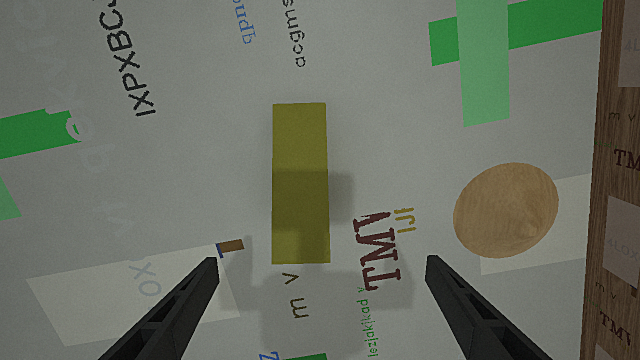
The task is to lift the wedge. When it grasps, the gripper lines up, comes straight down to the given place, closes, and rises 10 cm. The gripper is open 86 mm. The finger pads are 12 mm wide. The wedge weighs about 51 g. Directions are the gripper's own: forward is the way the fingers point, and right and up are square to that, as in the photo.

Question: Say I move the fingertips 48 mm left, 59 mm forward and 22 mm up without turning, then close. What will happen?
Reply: A finger hits the wedge on the way in.
